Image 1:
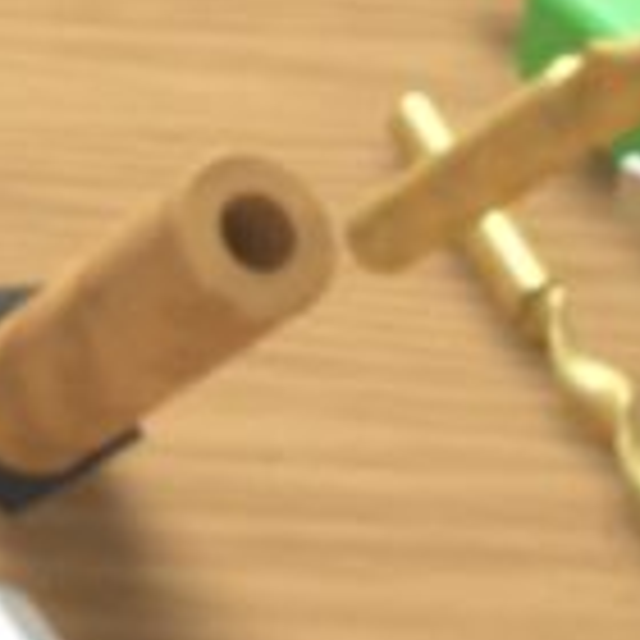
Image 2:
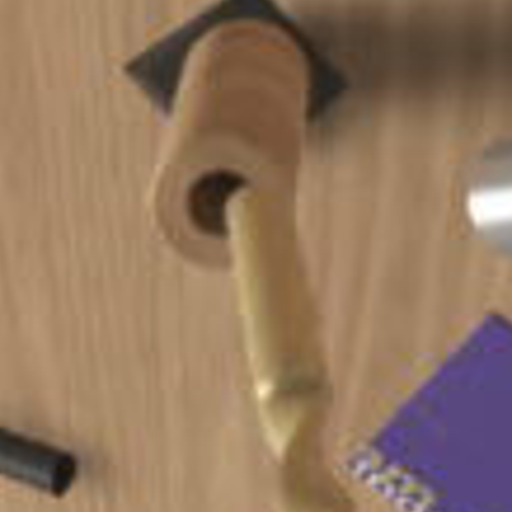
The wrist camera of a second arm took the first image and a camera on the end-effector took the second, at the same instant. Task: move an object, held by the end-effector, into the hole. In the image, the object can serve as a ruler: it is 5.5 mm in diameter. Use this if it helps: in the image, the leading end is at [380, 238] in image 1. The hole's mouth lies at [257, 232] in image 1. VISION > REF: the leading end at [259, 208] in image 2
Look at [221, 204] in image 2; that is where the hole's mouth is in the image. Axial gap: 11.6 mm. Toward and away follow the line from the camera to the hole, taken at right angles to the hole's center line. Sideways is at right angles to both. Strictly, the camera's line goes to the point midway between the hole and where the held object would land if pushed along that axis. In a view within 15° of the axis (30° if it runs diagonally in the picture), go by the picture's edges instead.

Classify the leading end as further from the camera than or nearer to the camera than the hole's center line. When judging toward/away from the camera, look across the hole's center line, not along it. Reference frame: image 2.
nearer
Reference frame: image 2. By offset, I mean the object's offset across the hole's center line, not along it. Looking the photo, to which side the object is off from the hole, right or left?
Right
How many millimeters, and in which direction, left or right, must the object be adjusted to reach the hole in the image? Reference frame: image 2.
3 mm, left
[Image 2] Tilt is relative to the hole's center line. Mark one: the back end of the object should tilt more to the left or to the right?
left
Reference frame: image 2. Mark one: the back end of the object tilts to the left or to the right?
right
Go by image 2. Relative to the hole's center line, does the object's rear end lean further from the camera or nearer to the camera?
further
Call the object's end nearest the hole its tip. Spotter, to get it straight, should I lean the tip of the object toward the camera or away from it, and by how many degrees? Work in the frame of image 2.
Away from the camera, 6°
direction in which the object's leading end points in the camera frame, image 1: [-0.24, 0.24, 0.94]
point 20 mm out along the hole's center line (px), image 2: [205, 282]
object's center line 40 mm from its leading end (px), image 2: [307, 463]
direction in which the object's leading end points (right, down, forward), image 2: [0.00, -0.53, 0.85]
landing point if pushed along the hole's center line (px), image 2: [265, 166]
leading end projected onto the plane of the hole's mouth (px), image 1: [297, 294]
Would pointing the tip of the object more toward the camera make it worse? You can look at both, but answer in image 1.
No
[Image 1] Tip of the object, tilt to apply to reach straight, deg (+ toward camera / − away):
11°
